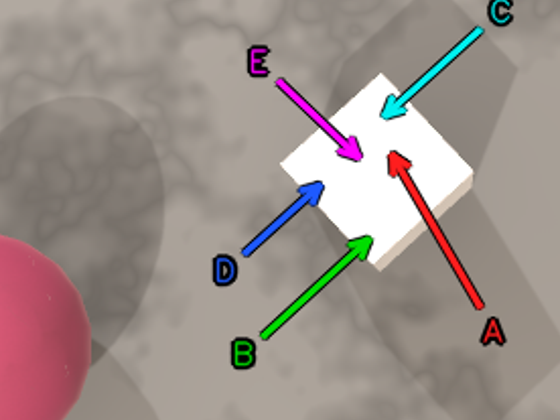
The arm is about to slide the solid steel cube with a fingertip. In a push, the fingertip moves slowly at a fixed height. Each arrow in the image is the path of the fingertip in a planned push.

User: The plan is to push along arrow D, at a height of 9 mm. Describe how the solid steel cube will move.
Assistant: It slides, and turns clockwise by about 15° (seen from above).
